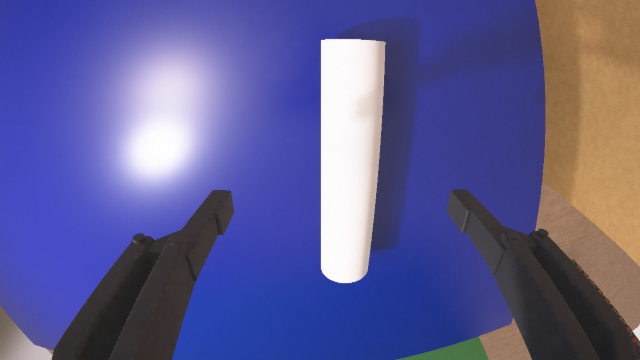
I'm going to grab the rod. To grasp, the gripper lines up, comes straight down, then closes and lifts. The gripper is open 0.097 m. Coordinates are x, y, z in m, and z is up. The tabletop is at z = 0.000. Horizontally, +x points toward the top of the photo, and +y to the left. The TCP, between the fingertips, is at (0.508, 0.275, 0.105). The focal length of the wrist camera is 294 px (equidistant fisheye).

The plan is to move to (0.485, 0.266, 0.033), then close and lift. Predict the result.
It slips out of the fingers as they lift.

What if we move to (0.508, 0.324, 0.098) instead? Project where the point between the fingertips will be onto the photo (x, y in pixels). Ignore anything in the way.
(236, 193)

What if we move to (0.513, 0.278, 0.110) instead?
(336, 196)

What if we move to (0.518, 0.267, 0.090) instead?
(359, 166)

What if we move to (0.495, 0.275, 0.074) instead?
(338, 194)
